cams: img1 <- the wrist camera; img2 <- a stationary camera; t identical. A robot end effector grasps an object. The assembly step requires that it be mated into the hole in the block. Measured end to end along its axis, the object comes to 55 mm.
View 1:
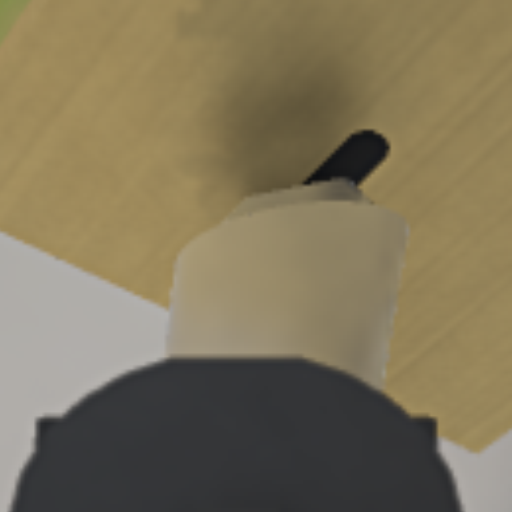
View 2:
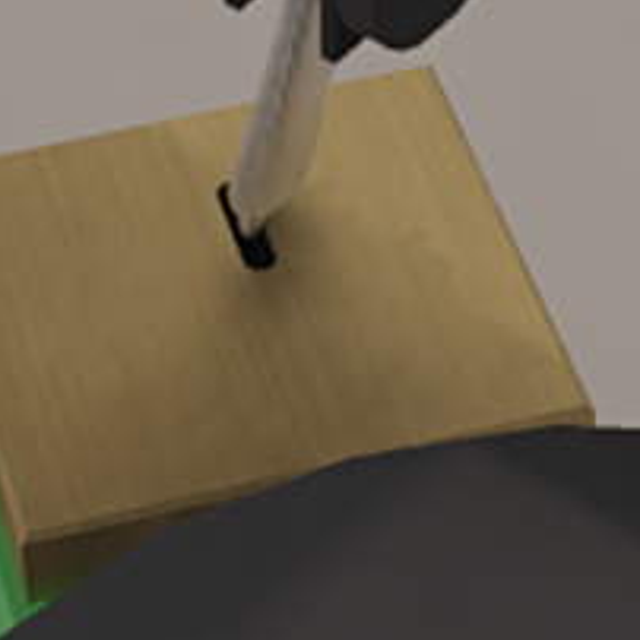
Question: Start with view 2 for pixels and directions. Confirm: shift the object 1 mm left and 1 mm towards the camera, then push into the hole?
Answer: No. Tilt the object's back end 12° left and 2° away from the camera, pivoting on its tip. Twist it 38° counterclockwise, as seen from its back end. Then make that move, and slide it straight in.
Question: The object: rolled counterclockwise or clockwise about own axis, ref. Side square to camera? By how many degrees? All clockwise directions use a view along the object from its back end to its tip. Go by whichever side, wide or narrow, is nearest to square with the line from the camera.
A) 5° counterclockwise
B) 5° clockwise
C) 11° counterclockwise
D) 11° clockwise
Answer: D
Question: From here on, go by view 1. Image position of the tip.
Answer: x=297, y=196
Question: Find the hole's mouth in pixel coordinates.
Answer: x=323, y=191
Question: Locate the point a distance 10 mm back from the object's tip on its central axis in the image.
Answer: x=283, y=293
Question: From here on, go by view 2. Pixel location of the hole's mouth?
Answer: x=246, y=225
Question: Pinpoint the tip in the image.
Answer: x=260, y=210
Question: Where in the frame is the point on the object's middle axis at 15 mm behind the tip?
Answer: x=294, y=84
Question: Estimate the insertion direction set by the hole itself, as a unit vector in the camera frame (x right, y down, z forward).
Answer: [0.02, 0.71, 0.70]
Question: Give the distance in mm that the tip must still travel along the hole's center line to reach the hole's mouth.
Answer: 1 mm
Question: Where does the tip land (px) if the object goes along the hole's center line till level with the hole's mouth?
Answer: x=261, y=216
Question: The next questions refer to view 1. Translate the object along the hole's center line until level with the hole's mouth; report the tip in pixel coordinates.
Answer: x=297, y=187
